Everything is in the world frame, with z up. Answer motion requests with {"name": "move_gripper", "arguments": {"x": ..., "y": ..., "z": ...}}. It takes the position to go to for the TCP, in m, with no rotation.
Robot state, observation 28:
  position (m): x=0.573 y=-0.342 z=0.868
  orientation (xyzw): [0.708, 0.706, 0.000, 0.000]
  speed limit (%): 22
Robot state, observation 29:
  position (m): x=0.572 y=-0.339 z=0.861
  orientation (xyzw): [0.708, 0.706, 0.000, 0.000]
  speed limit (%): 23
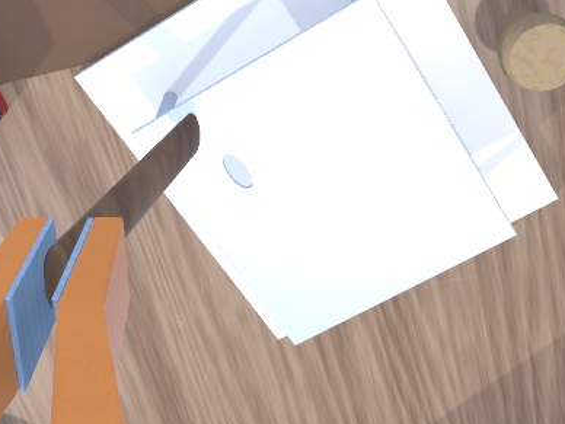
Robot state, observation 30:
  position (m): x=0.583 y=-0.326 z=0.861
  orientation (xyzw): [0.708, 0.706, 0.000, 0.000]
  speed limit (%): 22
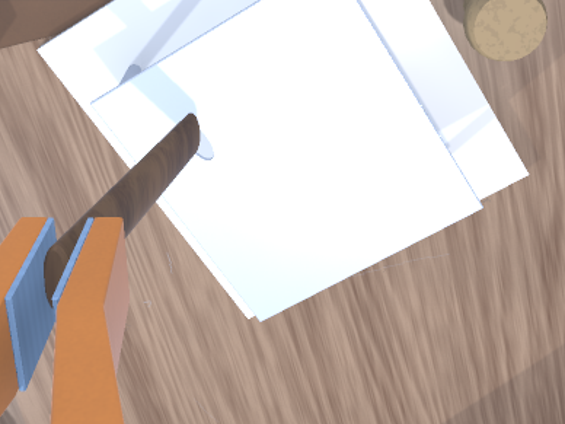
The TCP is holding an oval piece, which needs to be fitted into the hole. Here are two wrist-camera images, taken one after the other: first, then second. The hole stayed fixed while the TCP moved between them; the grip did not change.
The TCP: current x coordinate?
0.583

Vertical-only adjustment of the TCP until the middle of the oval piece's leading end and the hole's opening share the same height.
{"name": "move_gripper", "arguments": {"x": 0.583, "y": -0.326, "z": 0.853}}

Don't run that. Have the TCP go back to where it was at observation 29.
{"name": "move_gripper", "arguments": {"x": 0.572, "y": -0.339, "z": 0.861}}

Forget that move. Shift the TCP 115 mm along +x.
{"name": "move_gripper", "arguments": {"x": 0.698, "y": -0.326, "z": 0.861}}
